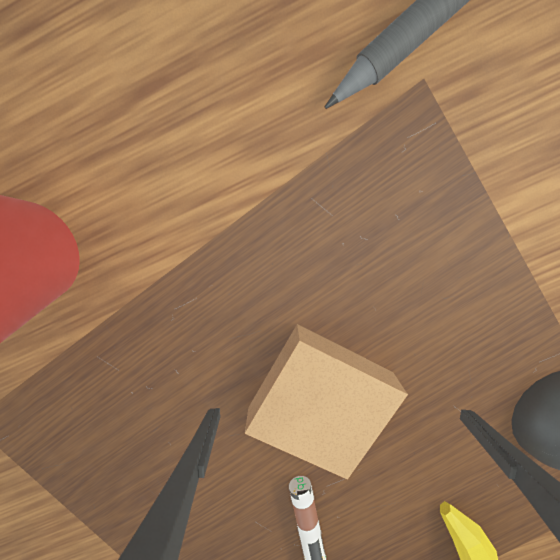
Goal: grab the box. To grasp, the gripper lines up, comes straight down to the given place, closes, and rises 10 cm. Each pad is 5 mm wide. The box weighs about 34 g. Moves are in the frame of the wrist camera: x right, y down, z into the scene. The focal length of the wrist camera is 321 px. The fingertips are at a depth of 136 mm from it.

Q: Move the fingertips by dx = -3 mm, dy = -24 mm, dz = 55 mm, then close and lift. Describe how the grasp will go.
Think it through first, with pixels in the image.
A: Open fingertips: (232, 333) and (403, 335)
Their height above the table: 18 mm
Way in: clear.
The fingers overlap it by 8 mm from their tips.
They meet a corner or a slope.
That's too steep for friction to hold.
Answer: It slips out as the fingers close.

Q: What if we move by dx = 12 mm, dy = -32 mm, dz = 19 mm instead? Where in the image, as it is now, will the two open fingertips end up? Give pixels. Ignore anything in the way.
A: (252, 330) and (461, 331)

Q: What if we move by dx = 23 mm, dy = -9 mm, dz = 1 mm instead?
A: (275, 391) and (513, 392)

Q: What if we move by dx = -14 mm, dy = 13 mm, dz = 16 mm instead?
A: (197, 427) and (412, 428)

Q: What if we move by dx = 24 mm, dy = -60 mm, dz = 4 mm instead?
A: (277, 271) and (510, 273)
